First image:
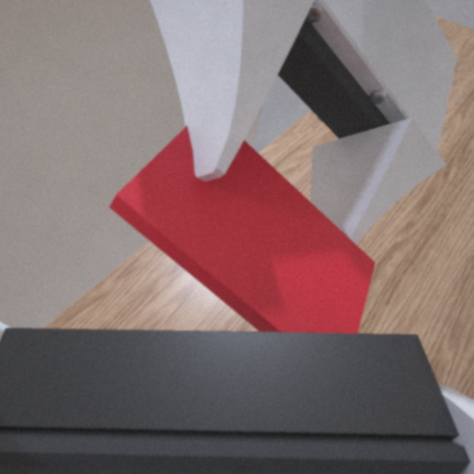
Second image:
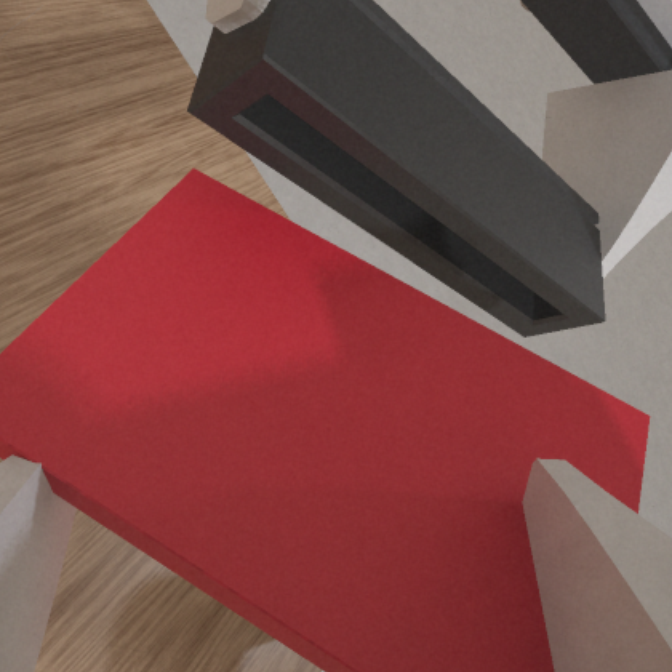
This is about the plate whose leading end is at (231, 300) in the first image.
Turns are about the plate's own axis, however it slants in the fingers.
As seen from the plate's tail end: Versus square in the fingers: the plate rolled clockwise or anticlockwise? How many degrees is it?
clockwise, 13.9°
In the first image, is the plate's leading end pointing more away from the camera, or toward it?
toward
